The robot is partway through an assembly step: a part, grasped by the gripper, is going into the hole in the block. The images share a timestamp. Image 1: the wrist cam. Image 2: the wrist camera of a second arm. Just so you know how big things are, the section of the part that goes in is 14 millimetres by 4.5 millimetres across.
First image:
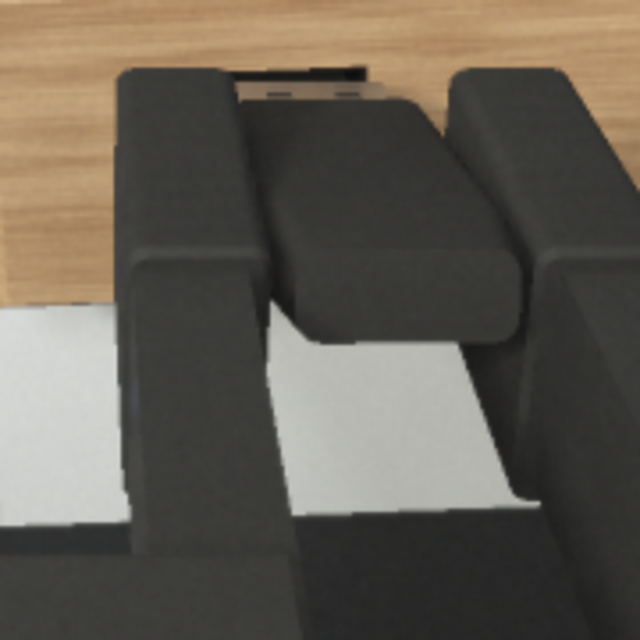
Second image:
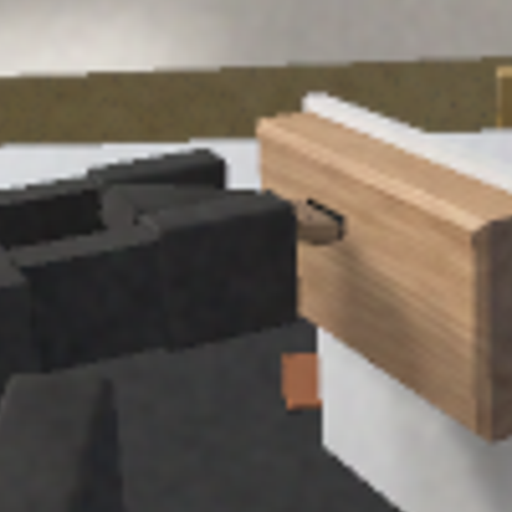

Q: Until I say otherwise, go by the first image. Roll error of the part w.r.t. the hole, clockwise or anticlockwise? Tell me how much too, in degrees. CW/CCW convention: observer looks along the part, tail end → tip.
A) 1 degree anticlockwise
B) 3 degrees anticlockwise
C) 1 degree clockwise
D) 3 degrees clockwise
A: D
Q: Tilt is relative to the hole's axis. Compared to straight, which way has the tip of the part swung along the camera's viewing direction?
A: Away from the camera
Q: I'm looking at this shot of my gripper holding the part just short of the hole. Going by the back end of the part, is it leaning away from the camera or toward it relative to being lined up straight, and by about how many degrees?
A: Toward the camera, 13°
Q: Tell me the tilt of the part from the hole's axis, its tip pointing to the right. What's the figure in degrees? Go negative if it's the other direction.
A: -4
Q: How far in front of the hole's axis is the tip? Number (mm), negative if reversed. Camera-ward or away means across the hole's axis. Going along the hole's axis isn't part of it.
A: 0
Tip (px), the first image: [305, 104]
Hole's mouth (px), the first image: [288, 93]
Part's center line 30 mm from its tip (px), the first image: [379, 242]
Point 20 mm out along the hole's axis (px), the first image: [324, 230]
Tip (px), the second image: [320, 224]
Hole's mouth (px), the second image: [325, 219]
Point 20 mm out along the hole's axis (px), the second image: [222, 241]
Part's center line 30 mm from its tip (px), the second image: [164, 217]
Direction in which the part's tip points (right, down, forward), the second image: [0.87, 0.10, 0.49]
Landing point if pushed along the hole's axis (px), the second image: [329, 222]
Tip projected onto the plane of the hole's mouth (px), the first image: [302, 94]
